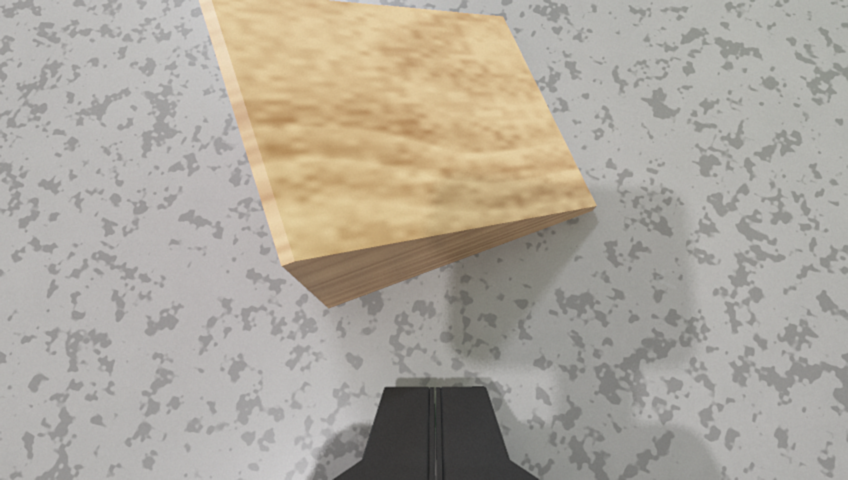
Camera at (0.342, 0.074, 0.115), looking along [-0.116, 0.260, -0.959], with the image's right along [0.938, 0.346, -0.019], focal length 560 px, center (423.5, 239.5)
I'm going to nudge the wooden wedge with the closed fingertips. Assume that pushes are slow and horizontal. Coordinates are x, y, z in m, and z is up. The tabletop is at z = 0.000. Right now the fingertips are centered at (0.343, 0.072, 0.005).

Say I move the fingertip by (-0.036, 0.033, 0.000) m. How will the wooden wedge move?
It slides, and turns clockwise by about 30° (seen from above).
